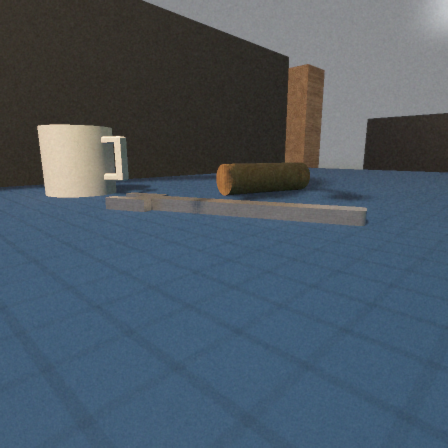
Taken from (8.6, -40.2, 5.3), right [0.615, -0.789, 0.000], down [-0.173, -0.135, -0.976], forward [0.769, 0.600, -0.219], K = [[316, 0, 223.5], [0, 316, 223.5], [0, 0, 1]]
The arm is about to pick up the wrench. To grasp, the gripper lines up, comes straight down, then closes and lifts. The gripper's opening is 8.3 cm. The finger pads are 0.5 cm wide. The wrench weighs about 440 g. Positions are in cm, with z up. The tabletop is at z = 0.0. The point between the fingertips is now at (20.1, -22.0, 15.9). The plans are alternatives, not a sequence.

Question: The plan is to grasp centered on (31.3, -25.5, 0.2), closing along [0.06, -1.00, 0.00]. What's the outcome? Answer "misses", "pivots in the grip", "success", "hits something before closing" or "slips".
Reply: hits something before closing

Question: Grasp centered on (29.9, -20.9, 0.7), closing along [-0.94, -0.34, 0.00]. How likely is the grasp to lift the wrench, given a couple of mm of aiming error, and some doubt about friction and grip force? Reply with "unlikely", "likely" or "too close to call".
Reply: likely

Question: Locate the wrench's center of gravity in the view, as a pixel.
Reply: (214, 206)

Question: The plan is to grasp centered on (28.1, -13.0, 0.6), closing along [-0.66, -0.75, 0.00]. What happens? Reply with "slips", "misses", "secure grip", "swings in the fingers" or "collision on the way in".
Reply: swings in the fingers

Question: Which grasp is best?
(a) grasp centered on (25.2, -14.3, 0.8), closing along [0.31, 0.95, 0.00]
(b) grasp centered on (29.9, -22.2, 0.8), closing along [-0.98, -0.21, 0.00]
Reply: (b)

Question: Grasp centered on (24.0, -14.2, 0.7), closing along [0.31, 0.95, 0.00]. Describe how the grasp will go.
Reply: The fingers miss it, and close on air.

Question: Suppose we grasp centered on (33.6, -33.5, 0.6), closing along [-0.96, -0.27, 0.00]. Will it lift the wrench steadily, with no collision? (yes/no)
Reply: no

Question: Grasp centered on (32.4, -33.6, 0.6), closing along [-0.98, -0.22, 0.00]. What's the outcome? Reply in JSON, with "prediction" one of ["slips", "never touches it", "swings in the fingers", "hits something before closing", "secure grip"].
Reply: {"prediction": "swings in the fingers"}
